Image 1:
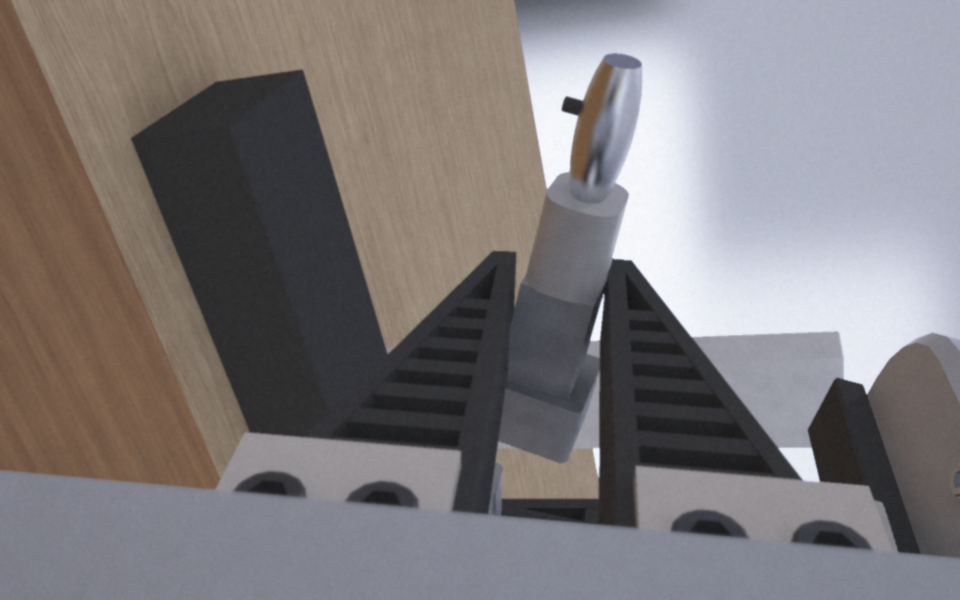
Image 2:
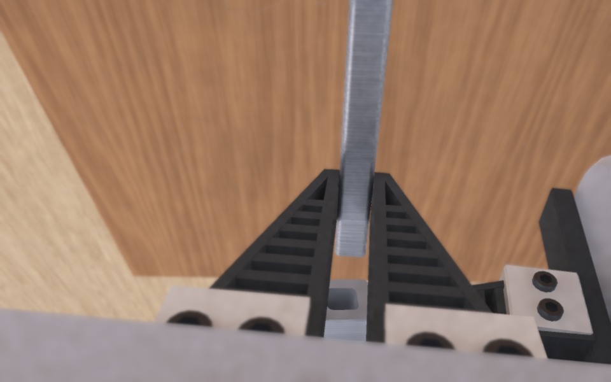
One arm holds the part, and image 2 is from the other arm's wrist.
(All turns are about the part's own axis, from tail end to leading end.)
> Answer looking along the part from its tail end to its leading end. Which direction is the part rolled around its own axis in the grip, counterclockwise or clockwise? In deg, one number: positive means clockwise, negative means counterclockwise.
12
